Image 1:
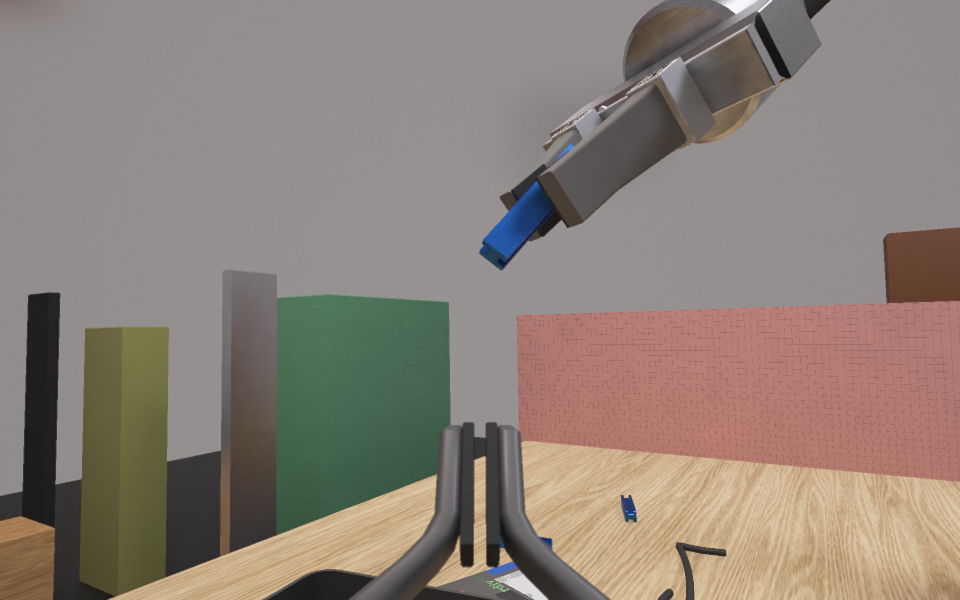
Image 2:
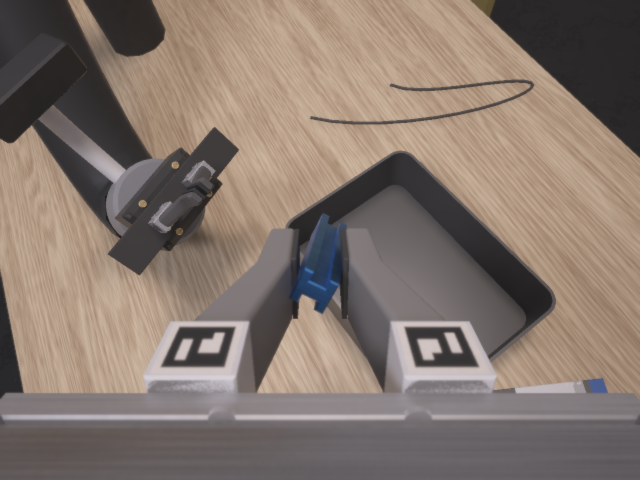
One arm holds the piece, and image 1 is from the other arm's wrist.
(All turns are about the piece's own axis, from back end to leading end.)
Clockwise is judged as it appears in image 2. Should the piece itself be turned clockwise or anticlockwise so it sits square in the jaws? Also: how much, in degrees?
26° anticlockwise
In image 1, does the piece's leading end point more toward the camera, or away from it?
Toward
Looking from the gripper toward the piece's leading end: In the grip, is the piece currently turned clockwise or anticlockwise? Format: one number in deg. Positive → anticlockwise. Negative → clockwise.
-26
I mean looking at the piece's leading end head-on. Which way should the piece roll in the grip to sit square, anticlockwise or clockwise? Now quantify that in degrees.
26° clockwise
